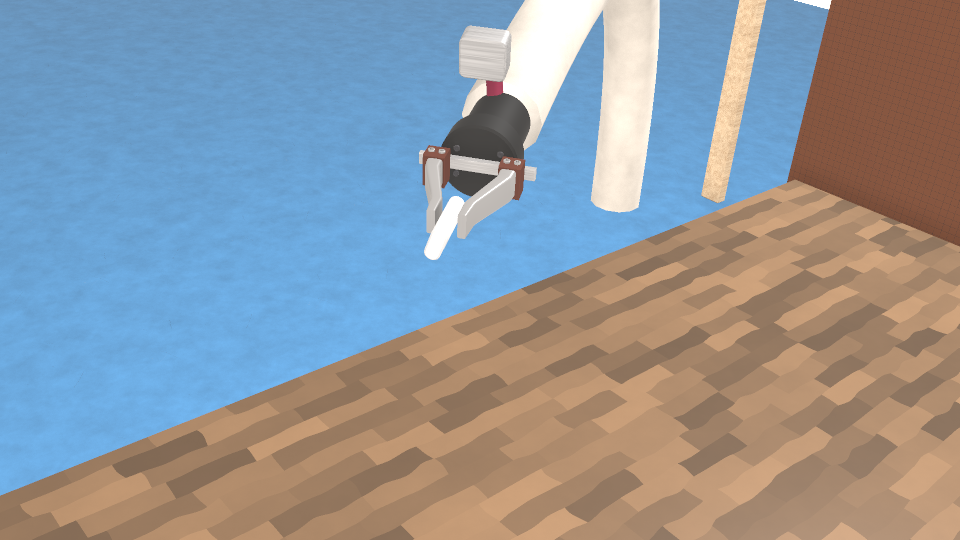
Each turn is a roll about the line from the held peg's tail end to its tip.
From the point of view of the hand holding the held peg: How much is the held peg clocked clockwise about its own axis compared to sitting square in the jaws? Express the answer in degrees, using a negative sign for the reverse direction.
-18
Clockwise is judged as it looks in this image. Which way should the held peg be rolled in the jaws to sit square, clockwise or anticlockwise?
anticlockwise
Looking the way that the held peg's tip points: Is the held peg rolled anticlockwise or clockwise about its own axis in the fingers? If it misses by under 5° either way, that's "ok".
anticlockwise
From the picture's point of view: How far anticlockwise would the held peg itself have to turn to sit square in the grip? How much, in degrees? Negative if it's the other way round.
+18
